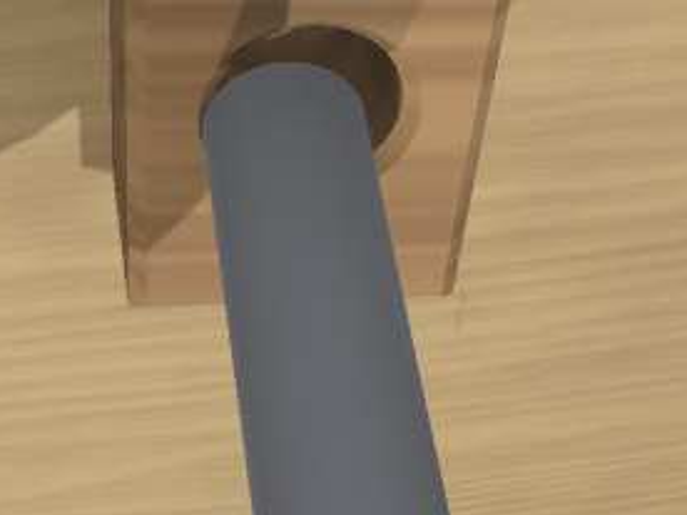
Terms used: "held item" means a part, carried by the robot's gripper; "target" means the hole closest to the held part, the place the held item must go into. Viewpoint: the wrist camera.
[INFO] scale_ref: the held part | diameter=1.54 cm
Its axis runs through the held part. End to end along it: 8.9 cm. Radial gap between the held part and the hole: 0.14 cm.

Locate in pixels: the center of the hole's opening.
[311, 116]
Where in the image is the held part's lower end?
[281, 114]
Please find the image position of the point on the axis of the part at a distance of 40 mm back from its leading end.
[337, 438]
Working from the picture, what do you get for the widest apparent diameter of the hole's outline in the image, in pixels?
191 px
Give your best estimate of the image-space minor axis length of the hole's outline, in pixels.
149 px
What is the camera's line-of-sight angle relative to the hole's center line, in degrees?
41 deg
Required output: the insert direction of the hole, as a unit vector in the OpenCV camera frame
[-0.17, -0.82, 0.55]
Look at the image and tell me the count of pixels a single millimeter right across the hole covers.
10.5
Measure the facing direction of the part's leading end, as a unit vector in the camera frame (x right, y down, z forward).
[-0.15, -0.82, 0.56]
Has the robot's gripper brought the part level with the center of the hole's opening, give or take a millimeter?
Yes
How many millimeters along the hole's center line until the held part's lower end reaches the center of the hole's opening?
0.3 mm
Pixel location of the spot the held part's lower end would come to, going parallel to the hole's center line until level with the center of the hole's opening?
[281, 113]
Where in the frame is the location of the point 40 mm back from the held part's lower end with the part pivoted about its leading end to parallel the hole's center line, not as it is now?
[346, 439]
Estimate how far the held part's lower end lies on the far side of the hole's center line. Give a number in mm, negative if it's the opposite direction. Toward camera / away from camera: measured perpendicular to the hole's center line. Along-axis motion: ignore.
-1.1
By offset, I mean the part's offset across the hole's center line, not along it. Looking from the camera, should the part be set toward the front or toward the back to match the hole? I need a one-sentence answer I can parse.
It should be set toward the back.
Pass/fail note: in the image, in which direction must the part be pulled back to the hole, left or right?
Right
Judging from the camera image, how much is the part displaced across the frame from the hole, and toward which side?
2.7 mm toward the left
